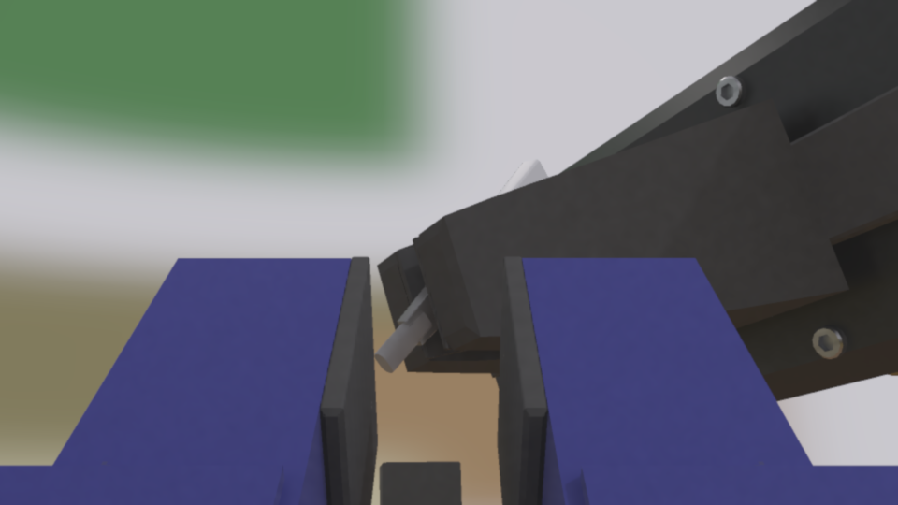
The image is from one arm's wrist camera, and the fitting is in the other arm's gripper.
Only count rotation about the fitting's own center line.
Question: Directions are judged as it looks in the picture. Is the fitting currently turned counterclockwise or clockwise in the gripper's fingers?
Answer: Clockwise
